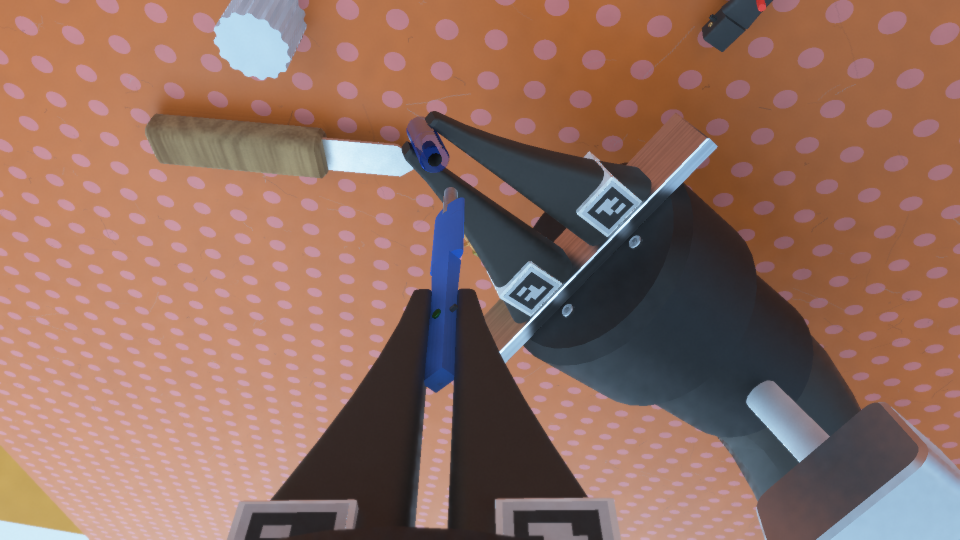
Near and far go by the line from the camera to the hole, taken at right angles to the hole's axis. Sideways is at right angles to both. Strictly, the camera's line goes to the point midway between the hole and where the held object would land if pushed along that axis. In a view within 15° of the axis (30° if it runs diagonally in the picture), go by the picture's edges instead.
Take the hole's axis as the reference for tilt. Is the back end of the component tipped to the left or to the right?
left
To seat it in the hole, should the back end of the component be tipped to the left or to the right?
right
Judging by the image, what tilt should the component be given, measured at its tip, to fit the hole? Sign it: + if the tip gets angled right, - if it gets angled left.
-14°
